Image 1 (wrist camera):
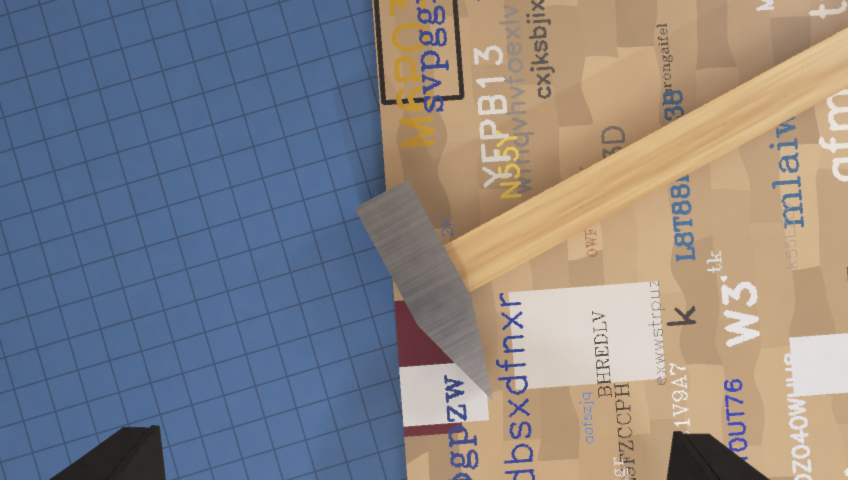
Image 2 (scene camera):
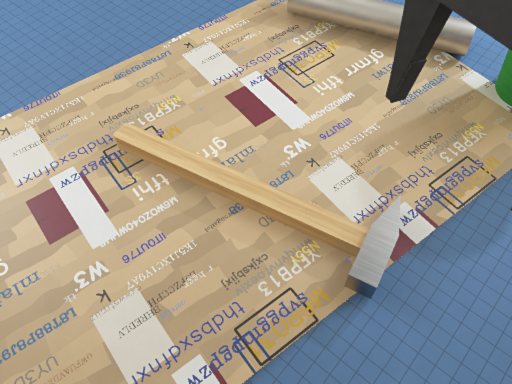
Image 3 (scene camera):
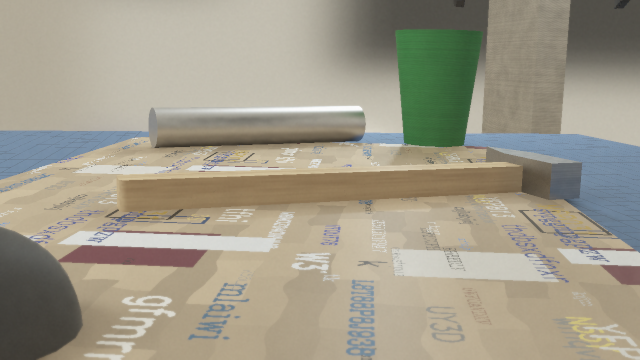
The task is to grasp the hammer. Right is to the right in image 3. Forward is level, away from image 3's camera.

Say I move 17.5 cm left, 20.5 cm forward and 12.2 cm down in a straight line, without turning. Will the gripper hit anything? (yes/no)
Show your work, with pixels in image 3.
Path of the gripper's tip: (539, 4) to (285, 146)
Height above the table: 11.8 cm to -0.3 cm
After 23.5 cm, a finger hits the steel rod at (265, 120).
Answer: yes
